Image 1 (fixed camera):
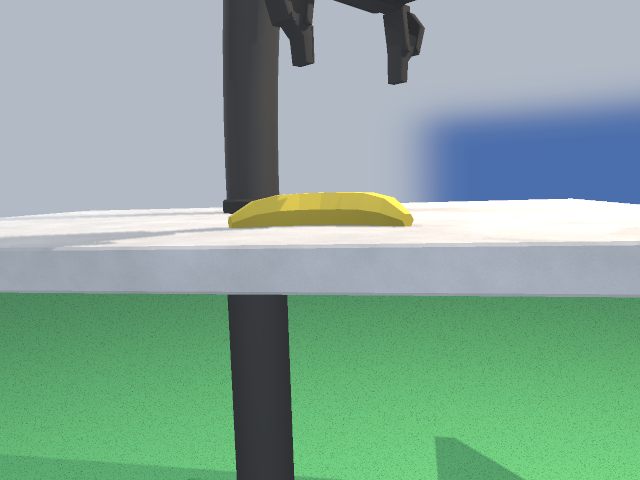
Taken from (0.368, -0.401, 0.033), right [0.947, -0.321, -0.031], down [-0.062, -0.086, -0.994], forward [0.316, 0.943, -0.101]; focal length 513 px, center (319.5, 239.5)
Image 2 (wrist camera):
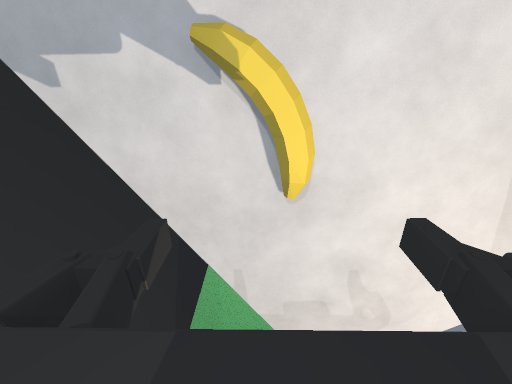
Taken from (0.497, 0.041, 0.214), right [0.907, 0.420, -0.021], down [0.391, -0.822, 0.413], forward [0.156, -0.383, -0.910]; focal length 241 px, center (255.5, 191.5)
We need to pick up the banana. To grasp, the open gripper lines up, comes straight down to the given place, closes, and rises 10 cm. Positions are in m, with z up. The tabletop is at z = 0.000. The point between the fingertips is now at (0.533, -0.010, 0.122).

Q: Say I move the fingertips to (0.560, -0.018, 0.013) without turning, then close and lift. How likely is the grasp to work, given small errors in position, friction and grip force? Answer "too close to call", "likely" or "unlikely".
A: too close to call

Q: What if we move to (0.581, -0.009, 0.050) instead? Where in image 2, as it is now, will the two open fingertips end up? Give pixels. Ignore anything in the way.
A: (264, 200) and (403, 200)

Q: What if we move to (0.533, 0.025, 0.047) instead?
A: (222, 131) and (377, 129)
